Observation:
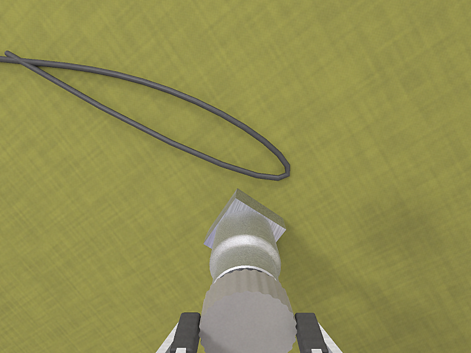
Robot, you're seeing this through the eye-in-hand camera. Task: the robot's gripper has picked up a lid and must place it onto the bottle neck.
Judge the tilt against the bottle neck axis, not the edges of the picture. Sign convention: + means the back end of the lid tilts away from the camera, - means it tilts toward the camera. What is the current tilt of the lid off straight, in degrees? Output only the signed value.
-2
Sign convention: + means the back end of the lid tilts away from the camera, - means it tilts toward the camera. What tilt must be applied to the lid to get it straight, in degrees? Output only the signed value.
+2
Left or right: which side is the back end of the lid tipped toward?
Right
